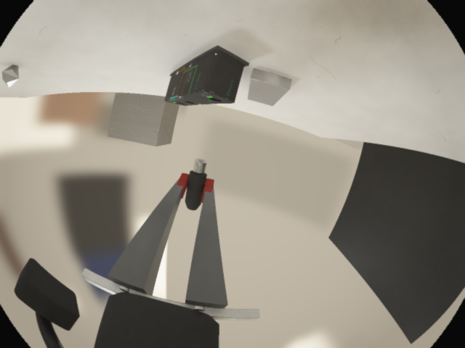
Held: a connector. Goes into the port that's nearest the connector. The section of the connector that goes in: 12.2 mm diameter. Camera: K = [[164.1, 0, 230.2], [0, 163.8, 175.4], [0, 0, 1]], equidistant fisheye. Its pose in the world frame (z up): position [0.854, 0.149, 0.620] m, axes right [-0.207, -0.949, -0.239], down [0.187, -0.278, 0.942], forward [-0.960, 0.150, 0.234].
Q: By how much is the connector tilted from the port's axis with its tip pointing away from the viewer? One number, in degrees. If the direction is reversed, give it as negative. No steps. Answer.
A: 0

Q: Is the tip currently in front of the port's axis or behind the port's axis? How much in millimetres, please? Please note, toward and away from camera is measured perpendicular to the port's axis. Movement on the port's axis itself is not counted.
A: Hard to tell from this view: somewhere between 13 mm in front and 8 mm behind. A closer look or another angle would help.

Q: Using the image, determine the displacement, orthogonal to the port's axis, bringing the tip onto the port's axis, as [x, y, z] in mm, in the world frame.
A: [0.1, 0.0, 0.0]

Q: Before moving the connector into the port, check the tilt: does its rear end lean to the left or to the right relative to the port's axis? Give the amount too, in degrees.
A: 0°

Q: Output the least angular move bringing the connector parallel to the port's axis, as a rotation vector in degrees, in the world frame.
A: [0, 0, 0]

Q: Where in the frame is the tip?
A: (201, 159)

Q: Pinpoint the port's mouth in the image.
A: (215, 99)

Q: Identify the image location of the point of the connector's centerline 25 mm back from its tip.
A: (196, 183)

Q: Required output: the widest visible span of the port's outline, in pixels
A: 13

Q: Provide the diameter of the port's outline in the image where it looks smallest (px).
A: 2

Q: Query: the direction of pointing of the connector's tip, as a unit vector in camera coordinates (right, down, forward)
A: [0.24, -0.94, -0.23]

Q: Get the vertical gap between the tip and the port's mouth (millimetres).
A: 60

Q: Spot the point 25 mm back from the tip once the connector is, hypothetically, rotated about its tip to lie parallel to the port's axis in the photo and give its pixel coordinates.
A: (196, 183)

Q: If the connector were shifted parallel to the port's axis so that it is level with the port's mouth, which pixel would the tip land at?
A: (215, 99)
